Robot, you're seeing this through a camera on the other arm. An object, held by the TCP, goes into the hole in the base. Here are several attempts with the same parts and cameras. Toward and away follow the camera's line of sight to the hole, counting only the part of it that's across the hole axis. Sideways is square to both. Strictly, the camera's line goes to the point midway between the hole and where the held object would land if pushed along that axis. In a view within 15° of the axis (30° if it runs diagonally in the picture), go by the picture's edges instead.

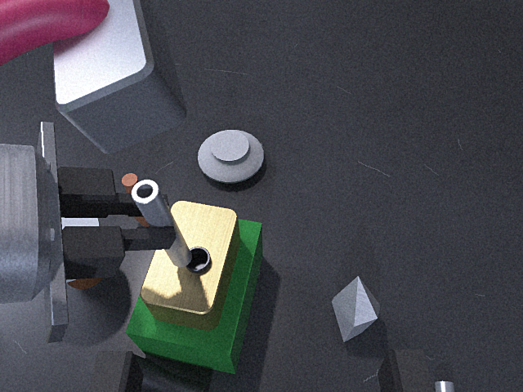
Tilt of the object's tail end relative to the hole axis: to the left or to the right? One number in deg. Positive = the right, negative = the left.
-4

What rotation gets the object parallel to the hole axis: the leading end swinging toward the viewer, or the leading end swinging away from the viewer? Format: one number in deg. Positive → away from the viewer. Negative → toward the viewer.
-1

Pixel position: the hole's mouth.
(197, 258)

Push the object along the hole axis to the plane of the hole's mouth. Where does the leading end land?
(183, 261)

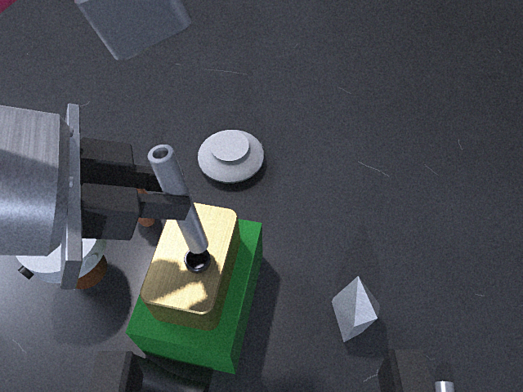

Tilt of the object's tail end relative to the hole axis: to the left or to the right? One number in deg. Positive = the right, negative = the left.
-4

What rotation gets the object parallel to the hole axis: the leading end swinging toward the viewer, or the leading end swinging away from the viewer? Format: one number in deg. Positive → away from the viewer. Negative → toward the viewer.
9

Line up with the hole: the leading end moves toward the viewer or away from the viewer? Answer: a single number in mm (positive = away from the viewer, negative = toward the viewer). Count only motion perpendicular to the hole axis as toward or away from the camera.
-4

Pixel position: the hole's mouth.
(197, 258)

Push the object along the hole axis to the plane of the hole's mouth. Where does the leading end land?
(200, 250)

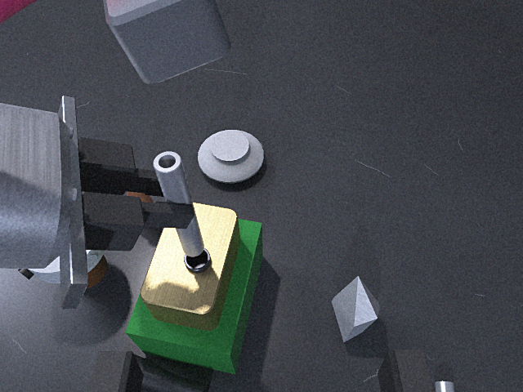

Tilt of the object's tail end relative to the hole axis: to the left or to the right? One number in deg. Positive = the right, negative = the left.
0

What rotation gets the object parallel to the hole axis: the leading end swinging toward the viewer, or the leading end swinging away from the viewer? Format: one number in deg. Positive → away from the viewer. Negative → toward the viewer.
3

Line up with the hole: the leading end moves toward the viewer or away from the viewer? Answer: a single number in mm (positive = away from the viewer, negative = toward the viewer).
0

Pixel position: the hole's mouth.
(197, 258)

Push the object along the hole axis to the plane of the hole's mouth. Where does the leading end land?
(197, 258)

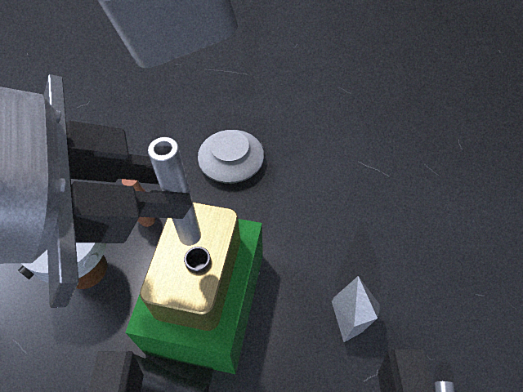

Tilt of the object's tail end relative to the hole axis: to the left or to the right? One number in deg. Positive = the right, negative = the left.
0

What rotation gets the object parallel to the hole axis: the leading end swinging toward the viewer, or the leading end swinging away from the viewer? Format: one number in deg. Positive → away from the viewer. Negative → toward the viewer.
0

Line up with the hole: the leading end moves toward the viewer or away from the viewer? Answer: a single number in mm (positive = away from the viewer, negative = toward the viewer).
0

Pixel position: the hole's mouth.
(197, 258)

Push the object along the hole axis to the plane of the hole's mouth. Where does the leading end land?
(197, 258)

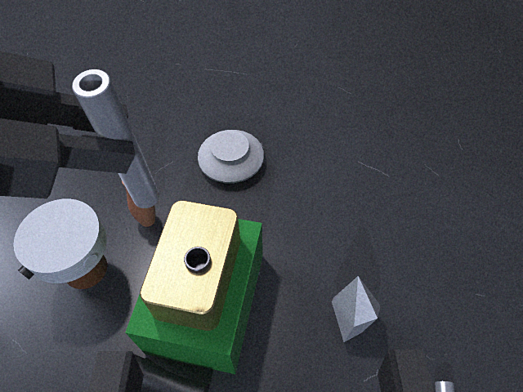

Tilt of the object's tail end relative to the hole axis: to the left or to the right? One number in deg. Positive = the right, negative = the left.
-2

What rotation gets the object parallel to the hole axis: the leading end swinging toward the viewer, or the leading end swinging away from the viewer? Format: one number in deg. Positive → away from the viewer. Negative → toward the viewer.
-3

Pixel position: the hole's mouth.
(197, 258)

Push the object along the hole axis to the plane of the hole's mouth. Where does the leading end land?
(172, 259)

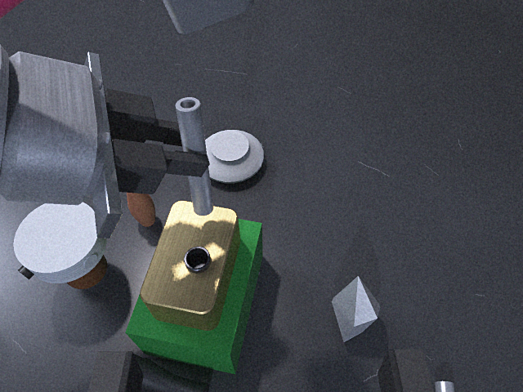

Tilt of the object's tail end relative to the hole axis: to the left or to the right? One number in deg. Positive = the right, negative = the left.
4

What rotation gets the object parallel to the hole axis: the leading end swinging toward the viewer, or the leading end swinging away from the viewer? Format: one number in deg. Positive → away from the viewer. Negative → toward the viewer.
11

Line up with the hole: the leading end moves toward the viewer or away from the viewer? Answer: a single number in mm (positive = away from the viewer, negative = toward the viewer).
-26

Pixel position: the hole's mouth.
(197, 258)

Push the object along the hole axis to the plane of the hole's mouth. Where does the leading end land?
(205, 217)

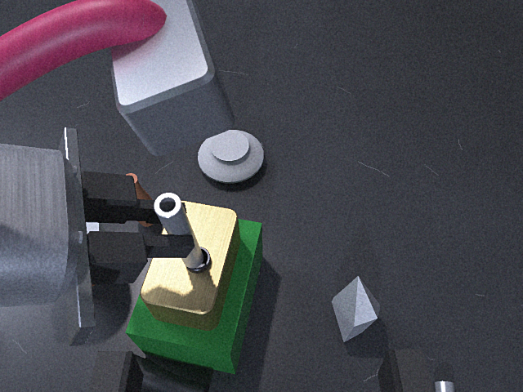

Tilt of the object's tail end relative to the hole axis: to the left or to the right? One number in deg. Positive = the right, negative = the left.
-2

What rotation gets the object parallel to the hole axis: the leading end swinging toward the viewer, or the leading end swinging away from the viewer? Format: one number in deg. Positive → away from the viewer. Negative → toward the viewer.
-6

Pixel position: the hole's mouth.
(197, 258)

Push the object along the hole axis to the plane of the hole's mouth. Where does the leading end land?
(193, 258)

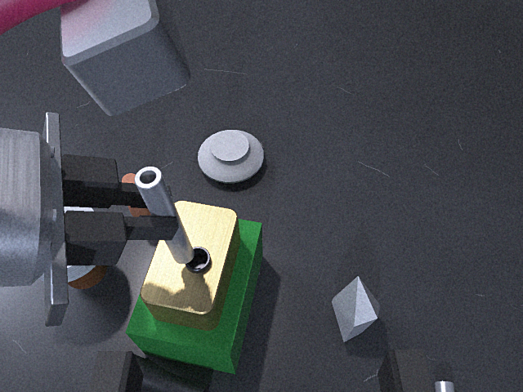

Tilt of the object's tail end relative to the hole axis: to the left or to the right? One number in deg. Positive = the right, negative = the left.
-2

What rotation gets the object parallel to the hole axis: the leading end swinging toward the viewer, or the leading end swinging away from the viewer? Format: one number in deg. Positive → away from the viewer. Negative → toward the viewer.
2

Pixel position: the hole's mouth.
(197, 258)

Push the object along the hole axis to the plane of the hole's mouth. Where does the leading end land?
(186, 261)
